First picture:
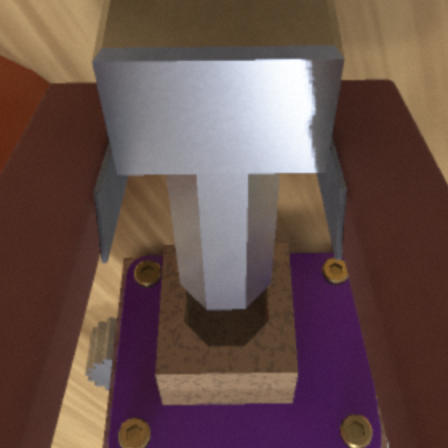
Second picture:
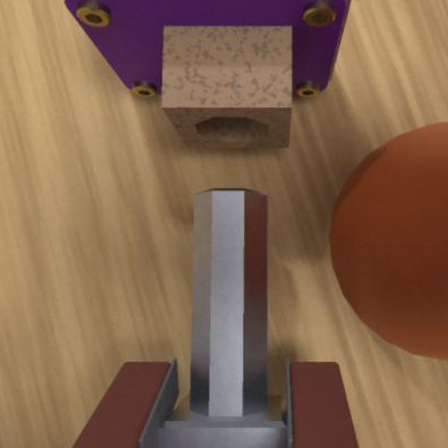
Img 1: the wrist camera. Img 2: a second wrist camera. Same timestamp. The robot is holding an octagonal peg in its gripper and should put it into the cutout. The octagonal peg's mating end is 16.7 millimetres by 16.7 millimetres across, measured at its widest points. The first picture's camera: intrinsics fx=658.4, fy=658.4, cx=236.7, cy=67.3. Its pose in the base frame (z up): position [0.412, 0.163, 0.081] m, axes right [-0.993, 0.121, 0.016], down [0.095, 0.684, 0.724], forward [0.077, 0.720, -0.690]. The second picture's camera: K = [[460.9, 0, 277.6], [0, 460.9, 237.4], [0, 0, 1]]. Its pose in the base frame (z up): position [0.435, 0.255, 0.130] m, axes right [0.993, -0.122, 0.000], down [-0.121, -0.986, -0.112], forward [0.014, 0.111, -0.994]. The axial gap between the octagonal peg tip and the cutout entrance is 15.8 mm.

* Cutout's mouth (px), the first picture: [226, 304]
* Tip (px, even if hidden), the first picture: [225, 267]
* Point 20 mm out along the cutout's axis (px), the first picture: [225, 257]
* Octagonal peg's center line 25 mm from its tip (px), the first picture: [224, 194]
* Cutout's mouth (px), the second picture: [233, 130]
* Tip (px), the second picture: [232, 194]
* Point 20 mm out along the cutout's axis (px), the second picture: [232, 212]
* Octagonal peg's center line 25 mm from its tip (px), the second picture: [231, 301]
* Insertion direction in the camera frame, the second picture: [0.00, -0.99, 0.11]
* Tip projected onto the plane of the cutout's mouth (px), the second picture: [232, 130]
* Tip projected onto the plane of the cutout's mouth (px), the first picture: [226, 303]
